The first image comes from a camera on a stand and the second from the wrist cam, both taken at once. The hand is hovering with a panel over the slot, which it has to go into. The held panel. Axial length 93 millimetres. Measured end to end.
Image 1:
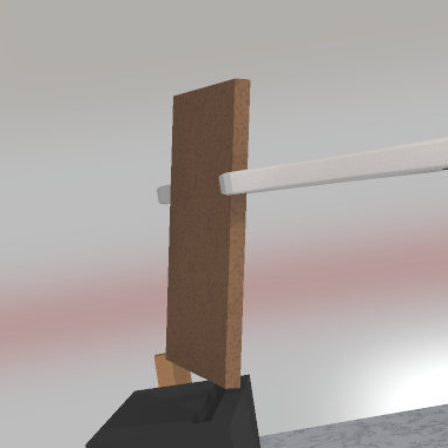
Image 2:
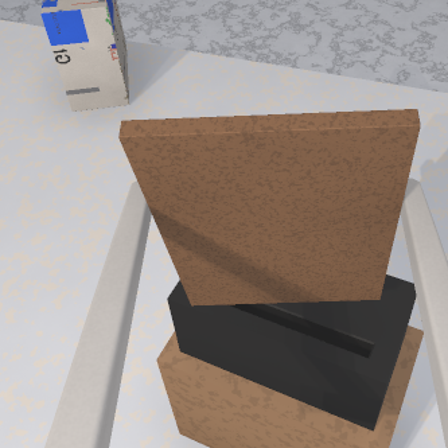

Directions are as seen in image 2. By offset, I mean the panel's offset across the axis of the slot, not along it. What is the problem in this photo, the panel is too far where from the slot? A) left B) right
B
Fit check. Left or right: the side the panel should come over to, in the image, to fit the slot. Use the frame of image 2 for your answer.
Left
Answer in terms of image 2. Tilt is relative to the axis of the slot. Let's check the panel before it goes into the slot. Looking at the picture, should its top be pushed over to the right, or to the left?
Right
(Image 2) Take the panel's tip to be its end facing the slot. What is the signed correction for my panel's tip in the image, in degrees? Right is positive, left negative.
-2.5°
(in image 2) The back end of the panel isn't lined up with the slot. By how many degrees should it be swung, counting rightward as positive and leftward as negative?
+2.5°
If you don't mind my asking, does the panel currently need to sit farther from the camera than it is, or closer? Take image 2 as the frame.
closer
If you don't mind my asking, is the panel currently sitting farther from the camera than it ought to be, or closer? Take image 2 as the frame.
farther
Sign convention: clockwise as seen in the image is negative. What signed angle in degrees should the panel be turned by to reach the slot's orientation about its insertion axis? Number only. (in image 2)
-24.1
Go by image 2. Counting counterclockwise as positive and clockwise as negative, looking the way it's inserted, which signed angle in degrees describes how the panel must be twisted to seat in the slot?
-24.1°
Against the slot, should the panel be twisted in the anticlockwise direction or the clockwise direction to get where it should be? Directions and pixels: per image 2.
clockwise
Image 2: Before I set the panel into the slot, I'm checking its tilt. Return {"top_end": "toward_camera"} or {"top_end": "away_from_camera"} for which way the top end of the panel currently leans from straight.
{"top_end": "toward_camera"}
